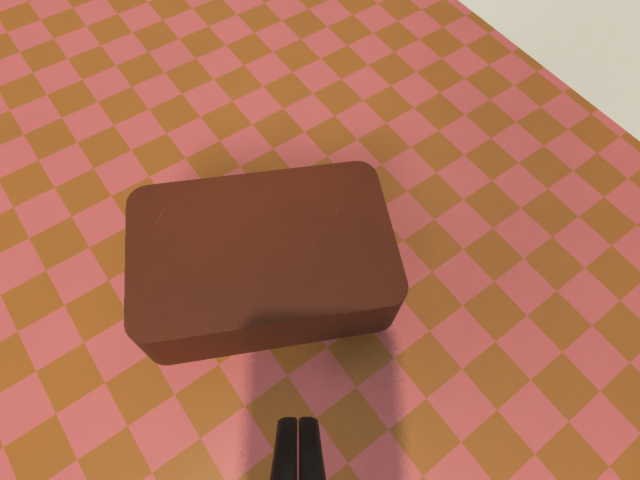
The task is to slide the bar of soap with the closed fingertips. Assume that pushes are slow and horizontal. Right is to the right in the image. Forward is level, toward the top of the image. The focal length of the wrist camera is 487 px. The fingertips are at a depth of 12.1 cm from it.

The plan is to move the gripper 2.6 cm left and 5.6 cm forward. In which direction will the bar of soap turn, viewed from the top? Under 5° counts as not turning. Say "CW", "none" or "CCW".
CW

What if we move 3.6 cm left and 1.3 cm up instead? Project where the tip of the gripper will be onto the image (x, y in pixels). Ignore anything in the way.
(136, 414)

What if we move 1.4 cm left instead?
(241, 423)

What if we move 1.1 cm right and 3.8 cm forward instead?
(338, 282)
